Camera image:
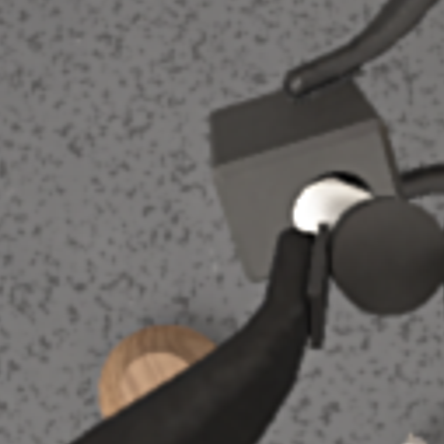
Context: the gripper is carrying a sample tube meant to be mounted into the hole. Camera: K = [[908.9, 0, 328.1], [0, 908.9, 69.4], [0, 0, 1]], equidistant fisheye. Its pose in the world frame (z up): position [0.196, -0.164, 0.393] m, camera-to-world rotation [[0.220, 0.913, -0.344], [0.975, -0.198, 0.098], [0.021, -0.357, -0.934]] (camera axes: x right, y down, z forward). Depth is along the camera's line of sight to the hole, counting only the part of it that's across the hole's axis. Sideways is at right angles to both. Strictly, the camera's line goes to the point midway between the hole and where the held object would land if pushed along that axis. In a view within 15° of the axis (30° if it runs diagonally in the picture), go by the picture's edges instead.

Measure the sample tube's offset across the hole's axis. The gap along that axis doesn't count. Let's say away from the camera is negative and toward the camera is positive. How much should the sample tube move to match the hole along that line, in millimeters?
-8 mm
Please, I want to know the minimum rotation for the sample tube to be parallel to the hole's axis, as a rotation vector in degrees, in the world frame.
[3, 16, -2]
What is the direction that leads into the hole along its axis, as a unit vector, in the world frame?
[-0.57, 0.00, -0.82]
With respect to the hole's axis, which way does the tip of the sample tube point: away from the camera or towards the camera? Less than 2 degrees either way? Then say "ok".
Away
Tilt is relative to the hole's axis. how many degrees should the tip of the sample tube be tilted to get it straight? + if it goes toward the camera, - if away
+15°
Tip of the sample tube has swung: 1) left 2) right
1
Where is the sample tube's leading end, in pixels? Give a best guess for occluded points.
[328, 213]
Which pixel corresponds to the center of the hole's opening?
[337, 207]
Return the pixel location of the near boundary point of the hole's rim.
[324, 174]
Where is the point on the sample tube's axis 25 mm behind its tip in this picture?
[353, 231]
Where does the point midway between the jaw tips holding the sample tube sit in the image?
[386, 248]
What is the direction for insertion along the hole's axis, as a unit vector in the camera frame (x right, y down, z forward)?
[-0.14, -0.23, 0.96]
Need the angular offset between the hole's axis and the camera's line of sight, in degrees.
23
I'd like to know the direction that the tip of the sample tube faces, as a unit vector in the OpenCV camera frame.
[-0.14, 0.05, 0.99]
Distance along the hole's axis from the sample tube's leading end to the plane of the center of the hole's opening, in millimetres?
20 mm
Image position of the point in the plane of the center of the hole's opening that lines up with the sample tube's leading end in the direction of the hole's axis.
[314, 176]
